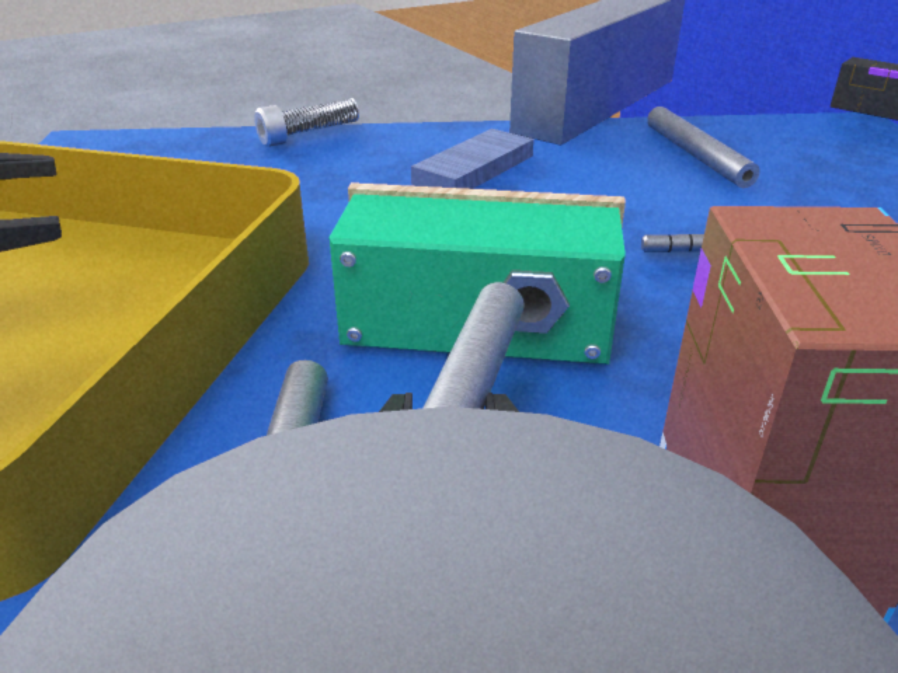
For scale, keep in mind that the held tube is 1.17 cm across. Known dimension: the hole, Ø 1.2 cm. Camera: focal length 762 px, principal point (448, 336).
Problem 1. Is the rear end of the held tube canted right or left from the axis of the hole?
left
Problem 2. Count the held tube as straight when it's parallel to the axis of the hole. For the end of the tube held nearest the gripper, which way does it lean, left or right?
left
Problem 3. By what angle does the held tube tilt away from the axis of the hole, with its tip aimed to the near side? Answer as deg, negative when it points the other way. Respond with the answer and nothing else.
1
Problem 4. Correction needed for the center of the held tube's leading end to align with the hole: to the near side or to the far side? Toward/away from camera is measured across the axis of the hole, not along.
far side
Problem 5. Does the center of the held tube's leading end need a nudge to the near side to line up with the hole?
no
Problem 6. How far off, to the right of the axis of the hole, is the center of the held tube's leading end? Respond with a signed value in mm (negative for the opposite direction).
-7.6
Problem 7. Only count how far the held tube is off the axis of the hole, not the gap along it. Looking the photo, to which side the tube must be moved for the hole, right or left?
Right
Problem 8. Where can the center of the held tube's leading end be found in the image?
(501, 302)
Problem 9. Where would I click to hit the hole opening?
(529, 304)
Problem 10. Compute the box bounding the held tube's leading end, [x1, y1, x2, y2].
[479, 282, 523, 322]
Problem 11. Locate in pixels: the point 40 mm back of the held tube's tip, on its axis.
(457, 399)
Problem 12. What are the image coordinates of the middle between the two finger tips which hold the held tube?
(449, 401)
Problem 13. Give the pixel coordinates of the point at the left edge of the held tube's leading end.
(479, 298)
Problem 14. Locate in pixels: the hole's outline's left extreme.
(508, 302)
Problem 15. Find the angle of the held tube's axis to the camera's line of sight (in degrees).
34°
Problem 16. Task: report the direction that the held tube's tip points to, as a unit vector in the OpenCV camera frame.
[0.28, -0.55, 0.78]
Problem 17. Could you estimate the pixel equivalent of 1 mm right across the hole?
3.6
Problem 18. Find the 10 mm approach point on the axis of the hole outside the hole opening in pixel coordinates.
(528, 324)
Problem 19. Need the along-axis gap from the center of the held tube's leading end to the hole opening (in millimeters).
17.3 mm
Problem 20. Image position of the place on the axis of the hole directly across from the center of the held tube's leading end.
(527, 339)
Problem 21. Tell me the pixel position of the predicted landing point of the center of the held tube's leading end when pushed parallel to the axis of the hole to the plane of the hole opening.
(505, 269)
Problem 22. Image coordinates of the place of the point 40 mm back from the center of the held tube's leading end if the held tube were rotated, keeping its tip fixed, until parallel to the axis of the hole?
(488, 401)
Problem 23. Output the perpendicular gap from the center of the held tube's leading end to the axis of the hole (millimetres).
12.9 mm
